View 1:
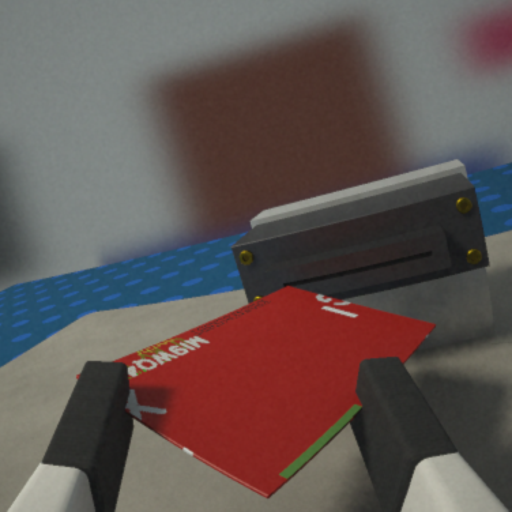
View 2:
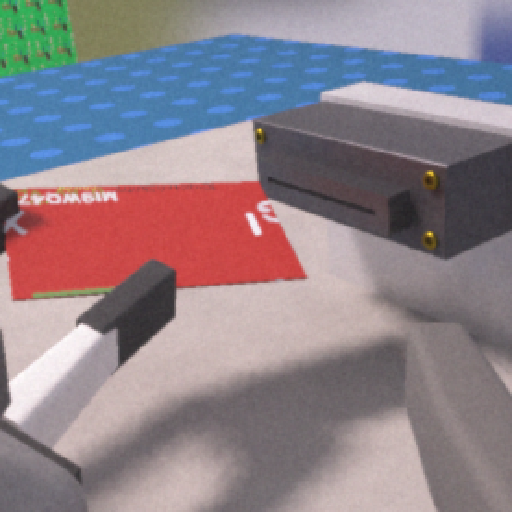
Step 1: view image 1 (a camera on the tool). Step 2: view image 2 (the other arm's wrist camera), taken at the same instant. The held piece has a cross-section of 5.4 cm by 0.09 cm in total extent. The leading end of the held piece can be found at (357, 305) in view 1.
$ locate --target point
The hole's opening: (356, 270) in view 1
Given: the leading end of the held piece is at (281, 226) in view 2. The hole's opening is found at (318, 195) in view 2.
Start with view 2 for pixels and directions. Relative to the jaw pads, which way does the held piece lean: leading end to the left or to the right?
Right

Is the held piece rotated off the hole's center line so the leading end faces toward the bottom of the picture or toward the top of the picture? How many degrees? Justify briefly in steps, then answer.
Leading end at (281, 226)
50 mm back along its center line: (129, 234)
If it were straight, that would be at (150, 273)
The difference has a component of 44.6 px toward the top of the picture
At about 3.34 px/mm, that's 44.6 / 3.34 = 13.4 mm
Its tail end leans asin(13.4 / 50) = 16° that way, so its leading end points toward the bottom of the picture
=> Down, 16°

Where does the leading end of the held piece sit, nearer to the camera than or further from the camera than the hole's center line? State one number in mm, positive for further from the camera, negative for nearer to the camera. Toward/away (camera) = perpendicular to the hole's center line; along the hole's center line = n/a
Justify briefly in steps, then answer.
View 2: leading end at (281, 226), hole at (318, 195)
View 1: leading end at (357, 305), hole at (356, 270)
Let g be the gap along the axis, d the offset away from view 2's camera, and s the offset downward in view 2
s ≈ 6.0 mm
In view 2 it looks 14.6 mm out along the axis: 0.79 g + 0.61 d - 0.01 s = 14.6
In view 1 it looks 3.2 mm across the axis (right is positive): -0.62 d + 0.79 s = 3.2
Solving: g = 16.6 mm, d = 2.5 mm
=> 2.5

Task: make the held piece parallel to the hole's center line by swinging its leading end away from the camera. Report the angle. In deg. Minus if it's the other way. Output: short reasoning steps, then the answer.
If it were straight, the held piece would be seen about 55° from end-on
It's seen about 70° from end-on
Its tail end leans 70 - 55 = 15° further from the camera, so its leading end points nearer to the camera
=> 15

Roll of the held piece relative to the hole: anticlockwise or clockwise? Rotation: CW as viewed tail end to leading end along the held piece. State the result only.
Clockwise
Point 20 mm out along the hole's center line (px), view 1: (351, 291)
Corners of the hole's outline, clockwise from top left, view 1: (284, 283), (430, 251), (431, 255), (285, 287)
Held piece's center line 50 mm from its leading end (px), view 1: (266, 365)
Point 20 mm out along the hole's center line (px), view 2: (271, 210)
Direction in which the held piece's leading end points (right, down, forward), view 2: [0.93, -0.09, 0.35]
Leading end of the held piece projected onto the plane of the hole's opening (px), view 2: (319, 213)
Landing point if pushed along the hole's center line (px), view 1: (361, 287)

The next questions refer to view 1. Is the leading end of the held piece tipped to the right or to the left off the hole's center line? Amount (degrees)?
Right, 21°

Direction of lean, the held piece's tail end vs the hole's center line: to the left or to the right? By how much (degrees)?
Left, 21°
